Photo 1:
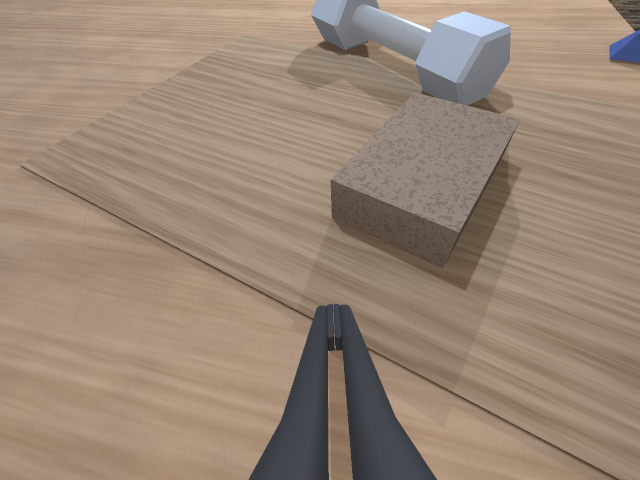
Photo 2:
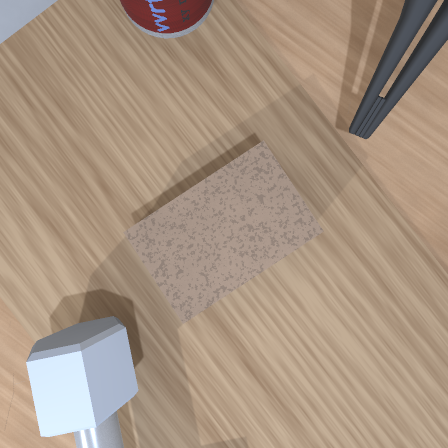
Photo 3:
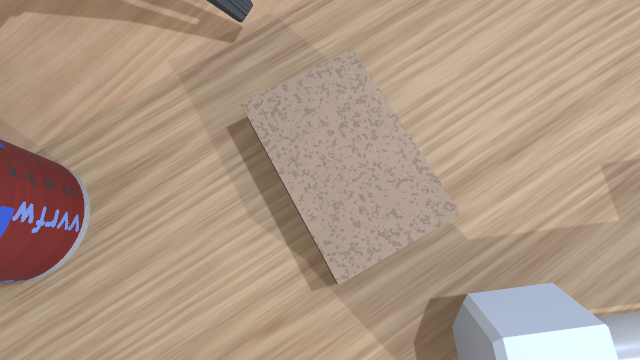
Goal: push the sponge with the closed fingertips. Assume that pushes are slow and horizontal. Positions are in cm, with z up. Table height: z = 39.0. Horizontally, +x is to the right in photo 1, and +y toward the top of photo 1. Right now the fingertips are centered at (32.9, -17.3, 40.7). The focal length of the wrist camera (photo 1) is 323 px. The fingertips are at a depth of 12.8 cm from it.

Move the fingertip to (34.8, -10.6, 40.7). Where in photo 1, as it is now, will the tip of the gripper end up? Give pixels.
(366, 192)

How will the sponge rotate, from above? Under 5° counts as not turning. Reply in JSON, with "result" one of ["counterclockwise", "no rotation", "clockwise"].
{"result": "clockwise"}

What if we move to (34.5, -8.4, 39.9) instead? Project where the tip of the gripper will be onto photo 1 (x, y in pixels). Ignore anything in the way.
(357, 177)
